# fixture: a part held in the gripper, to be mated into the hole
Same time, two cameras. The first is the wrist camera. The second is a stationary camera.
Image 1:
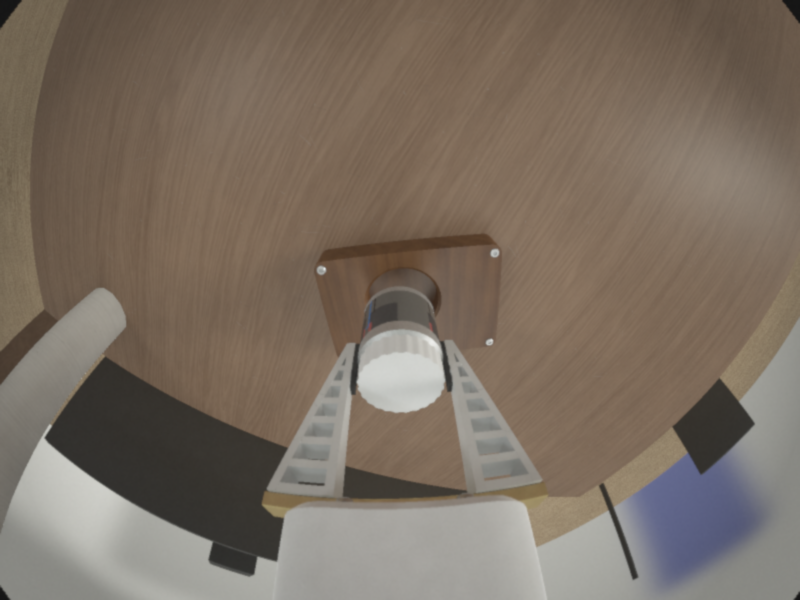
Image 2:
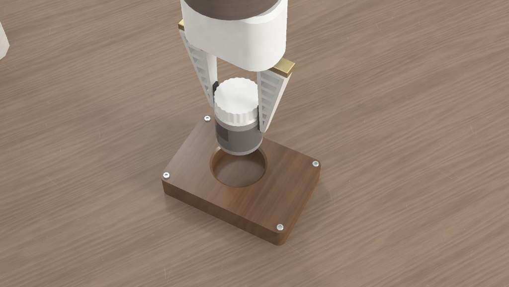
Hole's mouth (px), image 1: x=403, y=302
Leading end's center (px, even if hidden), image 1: x=398, y=315
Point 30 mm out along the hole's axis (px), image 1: x=404, y=327
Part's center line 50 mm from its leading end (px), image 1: x=400, y=375
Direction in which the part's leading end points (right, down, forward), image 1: [-0.03, -0.53, 0.85]
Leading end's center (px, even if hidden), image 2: x=239, y=137
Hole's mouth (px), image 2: x=238, y=162
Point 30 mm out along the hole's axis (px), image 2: x=237, y=143
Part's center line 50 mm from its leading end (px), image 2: x=238, y=100
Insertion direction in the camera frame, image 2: [0.00, 0.59, 0.81]
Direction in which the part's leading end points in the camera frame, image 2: [0.00, 0.59, 0.81]
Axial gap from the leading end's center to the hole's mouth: 27 mm
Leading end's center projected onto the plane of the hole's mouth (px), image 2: x=240, y=155
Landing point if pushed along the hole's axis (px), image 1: x=398, y=292

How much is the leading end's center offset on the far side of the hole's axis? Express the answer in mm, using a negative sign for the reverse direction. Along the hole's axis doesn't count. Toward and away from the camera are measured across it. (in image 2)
8

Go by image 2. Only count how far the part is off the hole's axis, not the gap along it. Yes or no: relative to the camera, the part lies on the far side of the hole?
Yes

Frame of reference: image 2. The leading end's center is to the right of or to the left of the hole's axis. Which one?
Right

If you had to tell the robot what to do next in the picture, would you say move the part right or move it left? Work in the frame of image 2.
I'd say move it left.
